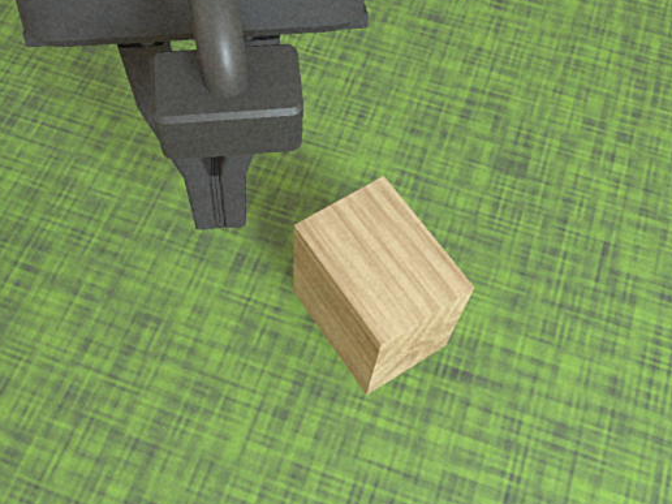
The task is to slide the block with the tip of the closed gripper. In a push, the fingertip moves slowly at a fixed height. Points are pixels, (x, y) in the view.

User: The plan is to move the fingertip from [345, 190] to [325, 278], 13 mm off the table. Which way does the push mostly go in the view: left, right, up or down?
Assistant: down

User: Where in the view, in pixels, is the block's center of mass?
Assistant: [374, 289]

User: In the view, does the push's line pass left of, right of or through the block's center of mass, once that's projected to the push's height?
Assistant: Left of it

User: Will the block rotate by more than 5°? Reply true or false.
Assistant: true
